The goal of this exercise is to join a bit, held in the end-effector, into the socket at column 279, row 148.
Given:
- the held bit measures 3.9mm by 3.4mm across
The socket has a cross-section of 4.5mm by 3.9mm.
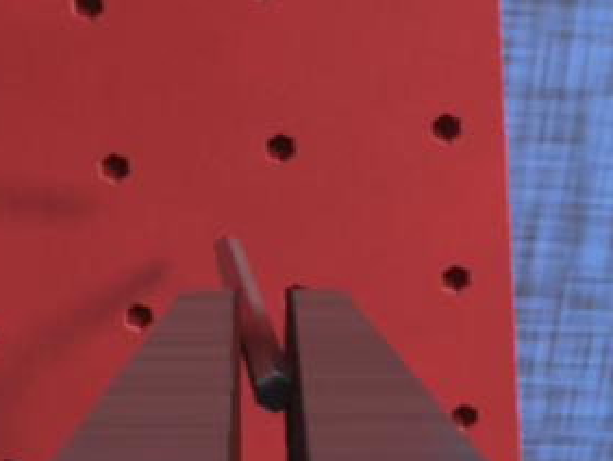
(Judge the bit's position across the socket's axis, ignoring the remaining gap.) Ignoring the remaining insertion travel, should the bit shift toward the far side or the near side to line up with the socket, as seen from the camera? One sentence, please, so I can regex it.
It should shift toward the near side.

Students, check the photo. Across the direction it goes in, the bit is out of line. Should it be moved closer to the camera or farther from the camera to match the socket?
Closer

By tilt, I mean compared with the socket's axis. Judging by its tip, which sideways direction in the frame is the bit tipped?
Left

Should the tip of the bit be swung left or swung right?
It should be swung right.

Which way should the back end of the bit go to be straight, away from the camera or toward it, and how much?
Away from the camera, 15.6 degrees.

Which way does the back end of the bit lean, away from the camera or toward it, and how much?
Toward the camera, 15.6 degrees.

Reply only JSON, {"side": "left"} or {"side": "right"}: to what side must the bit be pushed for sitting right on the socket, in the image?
{"side": "right"}

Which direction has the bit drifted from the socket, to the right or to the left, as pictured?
It has drifted to the left.
